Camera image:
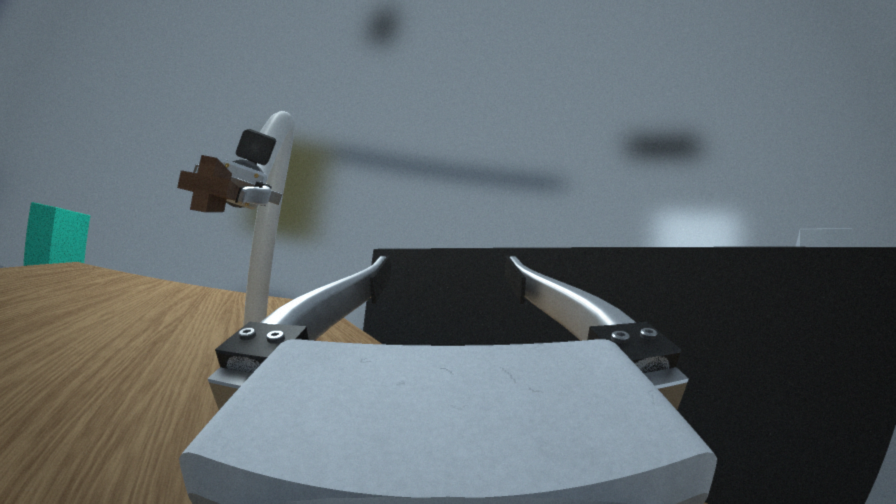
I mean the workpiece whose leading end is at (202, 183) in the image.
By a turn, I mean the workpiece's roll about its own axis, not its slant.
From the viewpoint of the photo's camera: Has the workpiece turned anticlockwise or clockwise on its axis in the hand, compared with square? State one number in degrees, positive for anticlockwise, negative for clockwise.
7

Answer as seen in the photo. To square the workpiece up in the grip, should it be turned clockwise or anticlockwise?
Clockwise

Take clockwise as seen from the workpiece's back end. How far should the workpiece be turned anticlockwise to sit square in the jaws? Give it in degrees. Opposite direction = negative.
7
